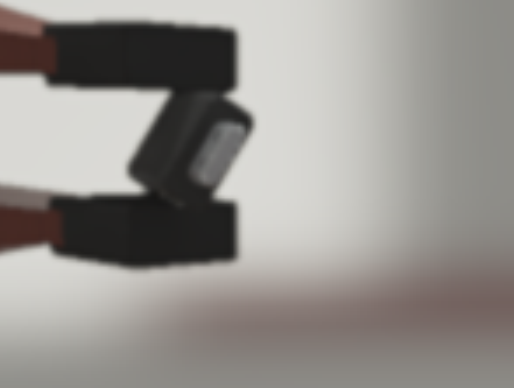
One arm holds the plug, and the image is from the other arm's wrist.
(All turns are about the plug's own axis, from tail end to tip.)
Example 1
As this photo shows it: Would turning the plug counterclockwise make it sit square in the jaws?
Yes
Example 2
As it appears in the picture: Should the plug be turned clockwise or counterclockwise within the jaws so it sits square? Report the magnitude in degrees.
31.8° counterclockwise
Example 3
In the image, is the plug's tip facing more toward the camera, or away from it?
Toward
